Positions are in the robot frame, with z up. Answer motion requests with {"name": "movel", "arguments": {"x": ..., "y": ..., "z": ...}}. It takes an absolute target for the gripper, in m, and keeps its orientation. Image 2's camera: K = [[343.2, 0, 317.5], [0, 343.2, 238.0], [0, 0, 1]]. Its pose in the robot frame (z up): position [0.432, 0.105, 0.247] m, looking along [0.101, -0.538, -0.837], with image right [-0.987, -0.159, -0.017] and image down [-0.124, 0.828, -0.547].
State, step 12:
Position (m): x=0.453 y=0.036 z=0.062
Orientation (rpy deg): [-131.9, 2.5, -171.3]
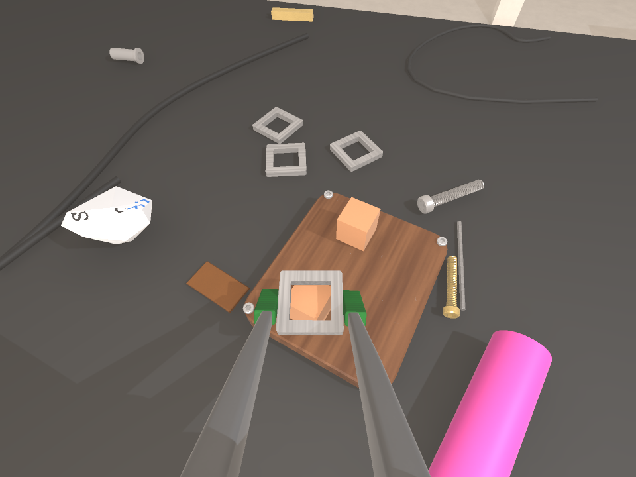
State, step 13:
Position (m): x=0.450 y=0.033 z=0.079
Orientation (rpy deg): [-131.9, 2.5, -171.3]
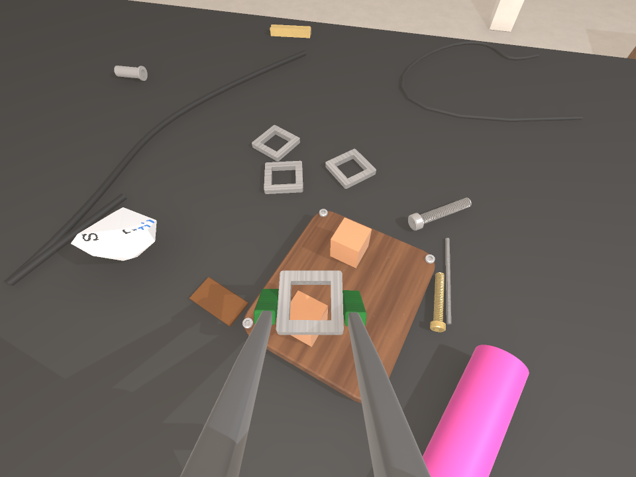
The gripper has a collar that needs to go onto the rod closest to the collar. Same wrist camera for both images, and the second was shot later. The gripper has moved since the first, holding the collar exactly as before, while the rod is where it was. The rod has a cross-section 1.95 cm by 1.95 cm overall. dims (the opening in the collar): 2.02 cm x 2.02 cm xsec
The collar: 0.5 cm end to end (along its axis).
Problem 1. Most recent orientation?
[-131.9, 2.5, -171.3]
